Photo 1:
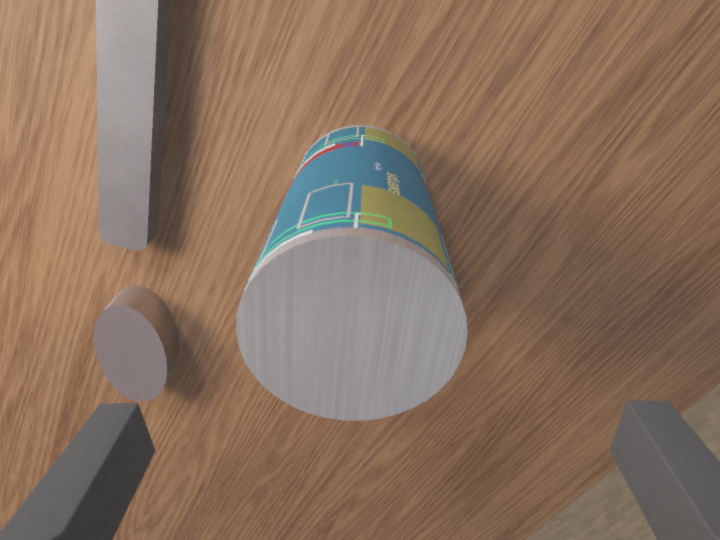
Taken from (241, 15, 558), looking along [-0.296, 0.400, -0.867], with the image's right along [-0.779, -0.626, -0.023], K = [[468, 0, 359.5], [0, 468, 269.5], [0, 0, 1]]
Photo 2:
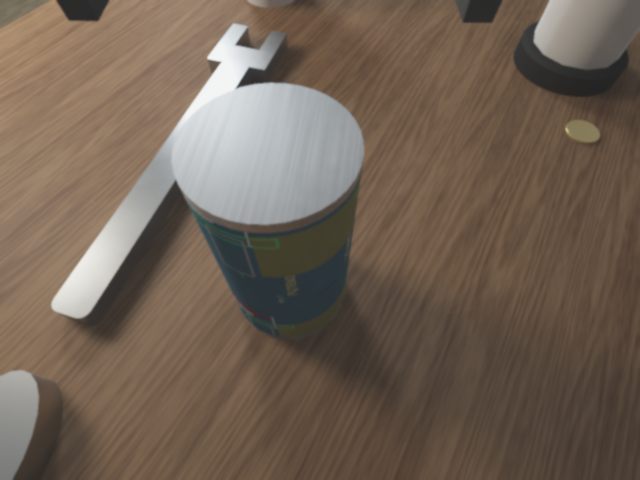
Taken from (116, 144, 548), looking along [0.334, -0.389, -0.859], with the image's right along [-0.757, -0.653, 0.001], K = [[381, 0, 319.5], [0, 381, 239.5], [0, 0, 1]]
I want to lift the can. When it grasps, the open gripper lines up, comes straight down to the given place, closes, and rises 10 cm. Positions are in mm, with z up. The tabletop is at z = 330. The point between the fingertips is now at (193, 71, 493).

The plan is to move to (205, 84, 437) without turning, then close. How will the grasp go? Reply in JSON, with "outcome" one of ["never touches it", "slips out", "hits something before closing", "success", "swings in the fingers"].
{"outcome": "success"}

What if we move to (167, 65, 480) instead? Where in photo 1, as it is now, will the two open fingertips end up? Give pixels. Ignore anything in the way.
(278, 423) and (681, 421)
